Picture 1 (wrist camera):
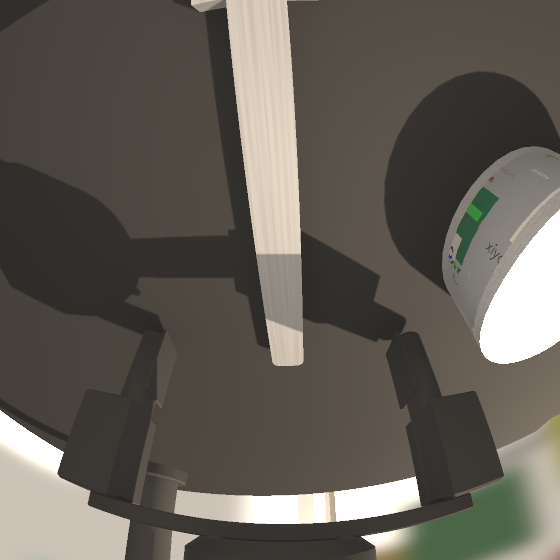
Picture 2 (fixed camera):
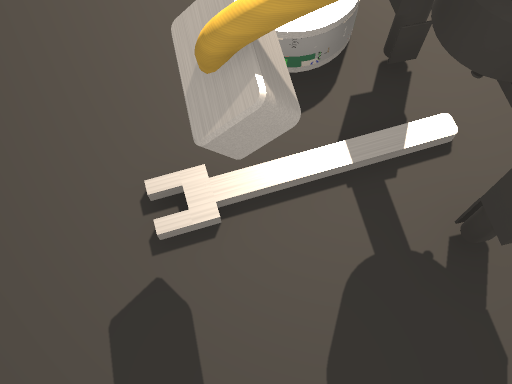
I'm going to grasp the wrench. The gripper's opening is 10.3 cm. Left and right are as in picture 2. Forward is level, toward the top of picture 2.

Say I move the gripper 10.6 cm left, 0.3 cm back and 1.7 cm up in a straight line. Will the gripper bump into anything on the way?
Yes.
